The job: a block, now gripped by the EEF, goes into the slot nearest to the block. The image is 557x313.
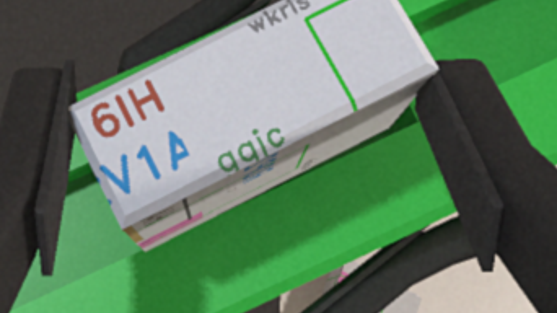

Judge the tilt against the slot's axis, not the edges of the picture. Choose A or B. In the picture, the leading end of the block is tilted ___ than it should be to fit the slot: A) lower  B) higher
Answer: A
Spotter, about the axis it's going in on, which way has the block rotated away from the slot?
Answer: Counterclockwise
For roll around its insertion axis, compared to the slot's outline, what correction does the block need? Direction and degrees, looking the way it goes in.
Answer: Clockwise 2°
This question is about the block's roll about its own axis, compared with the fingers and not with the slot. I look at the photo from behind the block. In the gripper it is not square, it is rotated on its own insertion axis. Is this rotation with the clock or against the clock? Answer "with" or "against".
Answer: against
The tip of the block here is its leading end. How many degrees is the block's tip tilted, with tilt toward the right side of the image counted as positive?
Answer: 3°
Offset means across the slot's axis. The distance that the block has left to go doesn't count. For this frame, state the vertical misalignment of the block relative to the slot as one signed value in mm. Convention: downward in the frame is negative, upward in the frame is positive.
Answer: -4 mm
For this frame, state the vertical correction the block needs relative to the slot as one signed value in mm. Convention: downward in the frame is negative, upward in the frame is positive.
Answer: +4 mm
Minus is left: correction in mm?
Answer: 6 mm
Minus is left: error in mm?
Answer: -6 mm
